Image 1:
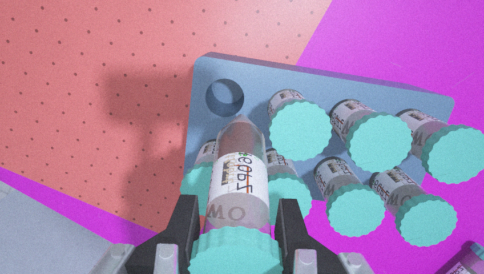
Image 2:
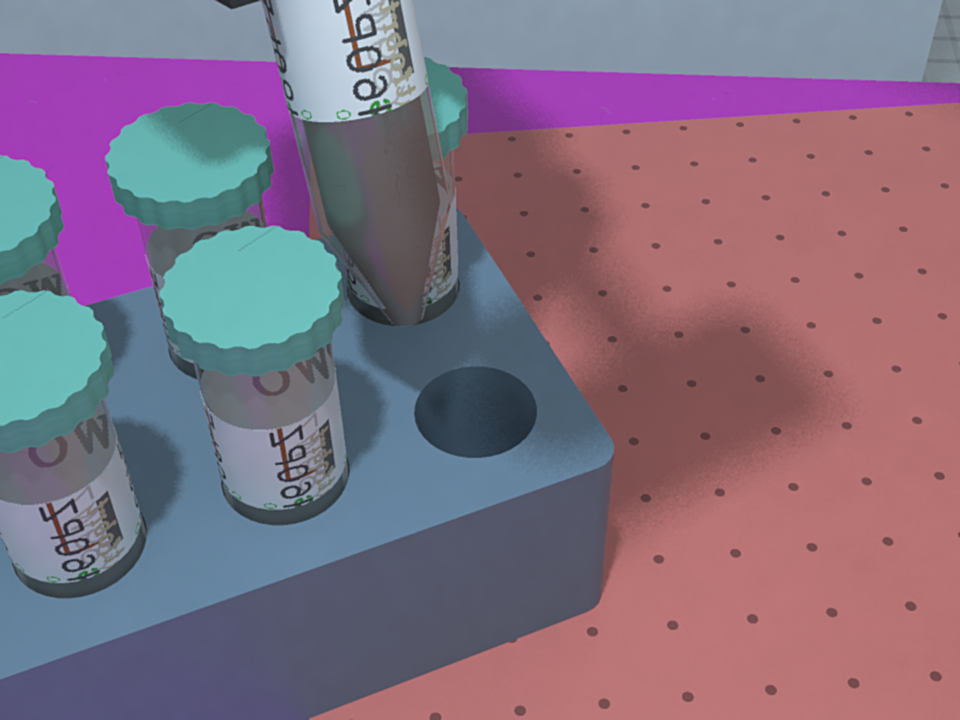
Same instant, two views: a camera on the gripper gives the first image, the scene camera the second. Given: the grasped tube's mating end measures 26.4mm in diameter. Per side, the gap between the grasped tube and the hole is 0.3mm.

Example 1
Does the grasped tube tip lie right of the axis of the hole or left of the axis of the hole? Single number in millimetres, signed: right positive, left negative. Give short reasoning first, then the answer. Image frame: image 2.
Leading end at (407, 318), hole at (475, 410)
Gap along the axis ≈ 29.4 mm
Pushed straight in, it lands at (414, 414)
Its miss has a component of 61.5 px left
Scale that way ≈ 4.57 px/mm
Offset = 61.5 / 4.57 = 13.5 mm
Final answer: -13.5

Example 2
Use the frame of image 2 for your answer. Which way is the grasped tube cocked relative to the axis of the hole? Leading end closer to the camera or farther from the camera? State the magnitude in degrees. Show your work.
If it were straight, the grasped tube would be seen about 46° from end-on
It's seen about 62° from end-on
Its rear end leans 62 - 46 = 16° farther from the camera, so its leading end points closer to the camera
Final answer: closer, 16°

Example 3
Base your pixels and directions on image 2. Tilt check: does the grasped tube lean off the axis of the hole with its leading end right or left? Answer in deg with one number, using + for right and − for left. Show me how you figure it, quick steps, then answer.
Leading end at (407, 318)
50 mm back along its center line: (356, 86)
If it were straight, that would be at (392, 117)
The difference has a component of 36.6 px left
At about 5.52 px/mm, that's 36.6 / 5.52 = 6.6 mm
Its rear end leans asin(6.6 / 50) = 8° that way, so its leading end points right
Final answer: 8
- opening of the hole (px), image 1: (224, 98)
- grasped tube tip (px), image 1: (241, 118)
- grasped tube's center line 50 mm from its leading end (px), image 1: (239, 175)
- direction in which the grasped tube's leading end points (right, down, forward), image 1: [0.02, -0.61, 0.79]
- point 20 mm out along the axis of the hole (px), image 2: (473, 346)
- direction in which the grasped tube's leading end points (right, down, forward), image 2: [0.16, 0.84, 0.51]
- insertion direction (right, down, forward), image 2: [0.01, 0.69, 0.72]
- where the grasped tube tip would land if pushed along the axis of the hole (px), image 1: (241, 107)
